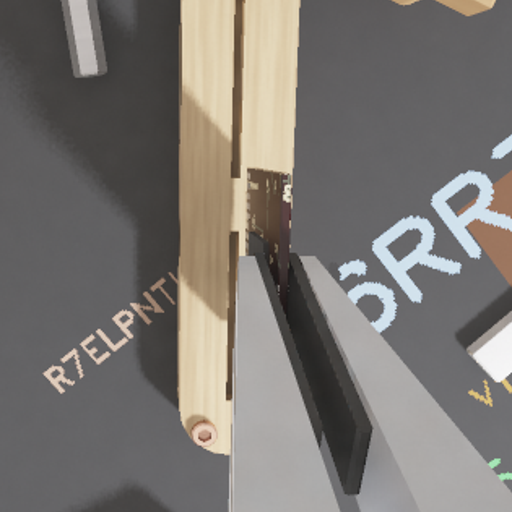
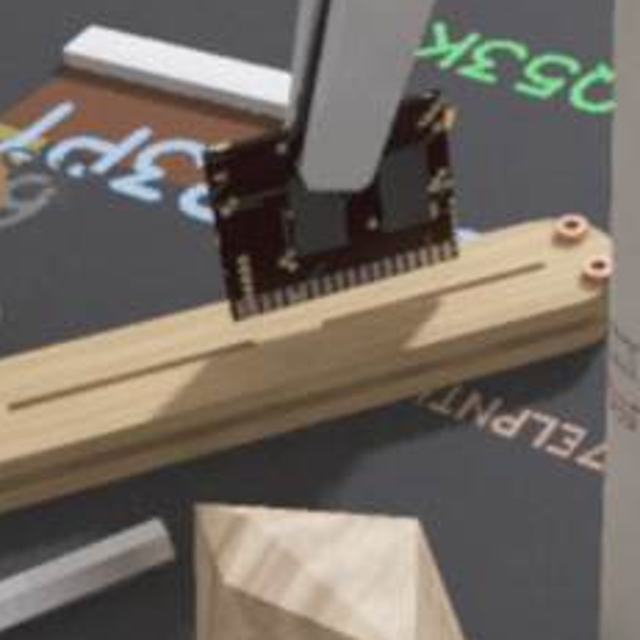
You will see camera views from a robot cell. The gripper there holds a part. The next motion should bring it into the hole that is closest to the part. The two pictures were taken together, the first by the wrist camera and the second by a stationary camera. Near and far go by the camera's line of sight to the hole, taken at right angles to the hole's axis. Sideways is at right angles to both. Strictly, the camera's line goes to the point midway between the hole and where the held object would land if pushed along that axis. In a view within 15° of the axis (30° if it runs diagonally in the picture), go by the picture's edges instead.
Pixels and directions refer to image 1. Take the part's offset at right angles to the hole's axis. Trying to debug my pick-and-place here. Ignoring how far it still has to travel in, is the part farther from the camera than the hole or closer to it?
Closer

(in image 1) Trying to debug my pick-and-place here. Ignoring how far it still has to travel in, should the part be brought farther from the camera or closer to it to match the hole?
Farther

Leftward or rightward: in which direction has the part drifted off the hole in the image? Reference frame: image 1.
Rightward
